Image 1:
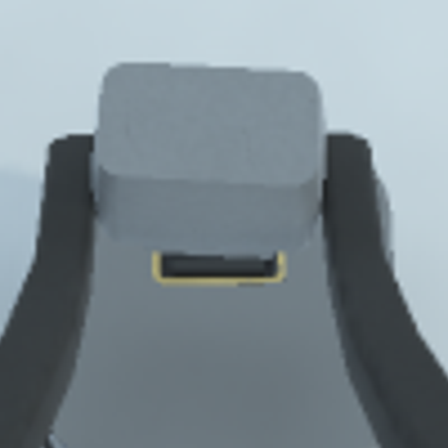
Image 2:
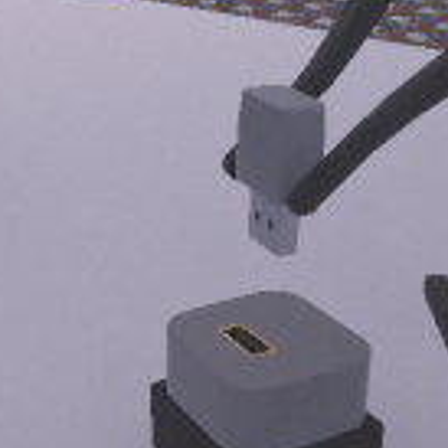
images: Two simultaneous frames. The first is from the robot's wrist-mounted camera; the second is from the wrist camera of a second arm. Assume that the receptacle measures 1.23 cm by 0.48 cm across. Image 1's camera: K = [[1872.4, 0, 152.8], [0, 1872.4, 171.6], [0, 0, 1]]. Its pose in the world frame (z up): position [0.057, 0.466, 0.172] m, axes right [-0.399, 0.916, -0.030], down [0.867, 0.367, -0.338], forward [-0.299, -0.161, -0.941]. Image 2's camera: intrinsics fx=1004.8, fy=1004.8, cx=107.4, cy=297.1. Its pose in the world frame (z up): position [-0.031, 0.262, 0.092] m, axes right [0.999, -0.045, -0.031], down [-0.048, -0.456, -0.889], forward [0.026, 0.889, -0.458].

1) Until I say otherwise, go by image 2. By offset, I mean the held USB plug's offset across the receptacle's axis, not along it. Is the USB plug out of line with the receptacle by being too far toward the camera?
No
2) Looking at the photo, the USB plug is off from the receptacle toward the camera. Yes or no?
No
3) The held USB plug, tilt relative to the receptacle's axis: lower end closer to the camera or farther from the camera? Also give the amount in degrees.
1.1° closer
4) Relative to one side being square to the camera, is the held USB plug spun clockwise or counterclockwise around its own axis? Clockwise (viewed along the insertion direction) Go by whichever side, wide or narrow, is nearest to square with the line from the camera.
counterclockwise
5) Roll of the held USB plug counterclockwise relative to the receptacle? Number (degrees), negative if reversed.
-3.9
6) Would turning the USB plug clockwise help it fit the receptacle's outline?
No.
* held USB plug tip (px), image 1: [209, 232]
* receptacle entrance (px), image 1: [219, 255]
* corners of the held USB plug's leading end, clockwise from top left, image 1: [146, 205], [275, 213], [273, 260], [142, 252]
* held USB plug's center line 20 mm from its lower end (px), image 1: [209, 165]
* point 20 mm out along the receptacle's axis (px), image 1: [219, 191]
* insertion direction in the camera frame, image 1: [0.03, 0.34, 0.94]
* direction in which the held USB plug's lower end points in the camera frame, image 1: [0.03, 0.31, 0.95]
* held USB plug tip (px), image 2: [271, 244]
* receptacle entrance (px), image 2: [246, 340]
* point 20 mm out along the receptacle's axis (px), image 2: [249, 253]
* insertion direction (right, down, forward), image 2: [0.03, 0.89, 0.46]
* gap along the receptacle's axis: 21.4 mm
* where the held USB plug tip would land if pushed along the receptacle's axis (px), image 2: [267, 337]
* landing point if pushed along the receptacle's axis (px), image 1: [209, 296]
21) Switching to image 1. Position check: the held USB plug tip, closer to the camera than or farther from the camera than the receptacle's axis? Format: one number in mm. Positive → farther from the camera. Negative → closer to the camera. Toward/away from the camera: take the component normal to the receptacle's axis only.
-4.5
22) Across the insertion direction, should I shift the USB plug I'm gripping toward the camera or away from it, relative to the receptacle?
I should shift it away from the camera.
